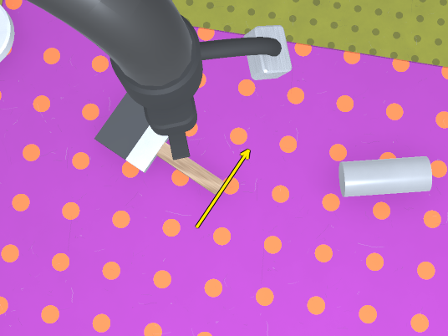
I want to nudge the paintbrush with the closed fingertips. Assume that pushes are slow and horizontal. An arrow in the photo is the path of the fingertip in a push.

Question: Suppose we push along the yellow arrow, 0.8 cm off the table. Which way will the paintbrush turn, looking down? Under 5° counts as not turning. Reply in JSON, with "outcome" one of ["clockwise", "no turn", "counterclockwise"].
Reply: {"outcome": "counterclockwise"}
